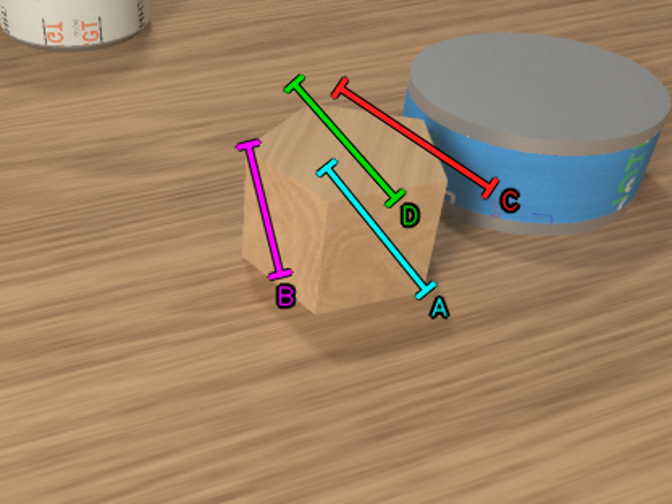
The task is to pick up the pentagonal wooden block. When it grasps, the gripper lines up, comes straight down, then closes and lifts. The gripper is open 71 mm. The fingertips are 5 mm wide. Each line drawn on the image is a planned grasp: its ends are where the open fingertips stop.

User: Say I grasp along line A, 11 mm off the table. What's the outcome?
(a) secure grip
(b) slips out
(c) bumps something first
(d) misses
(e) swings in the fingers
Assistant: a
